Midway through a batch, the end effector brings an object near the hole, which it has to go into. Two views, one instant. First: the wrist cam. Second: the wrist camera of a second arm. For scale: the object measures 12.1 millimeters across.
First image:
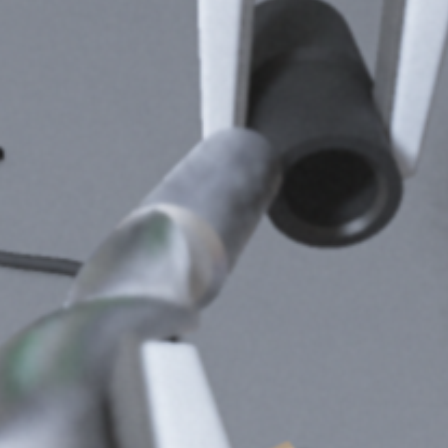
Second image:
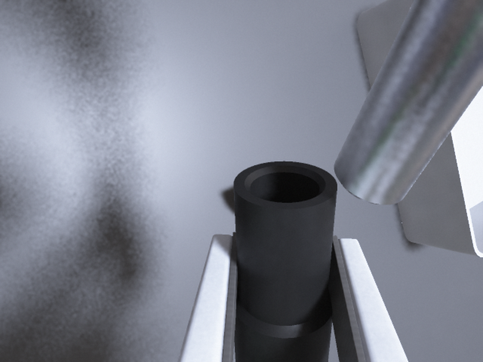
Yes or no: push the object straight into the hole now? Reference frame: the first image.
No. Swing the object's rear end 10° right and 18° farther from the camera, pivoting on its leading end. Move the object 11.4 mm right and 7.9 mm farther from the camera. Then slide it straight in.
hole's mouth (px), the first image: (331, 193)
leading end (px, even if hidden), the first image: (237, 168)
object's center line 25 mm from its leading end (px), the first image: (201, 215)
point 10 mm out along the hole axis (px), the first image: (343, 231)
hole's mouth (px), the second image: (284, 182)
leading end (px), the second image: (366, 182)
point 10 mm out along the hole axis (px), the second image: (285, 129)
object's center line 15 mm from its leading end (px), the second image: (412, 105)
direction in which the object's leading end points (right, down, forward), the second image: [-0.20, 0.72, 0.66]
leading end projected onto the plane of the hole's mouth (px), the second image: (365, 194)
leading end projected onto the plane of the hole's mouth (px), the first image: (235, 161)
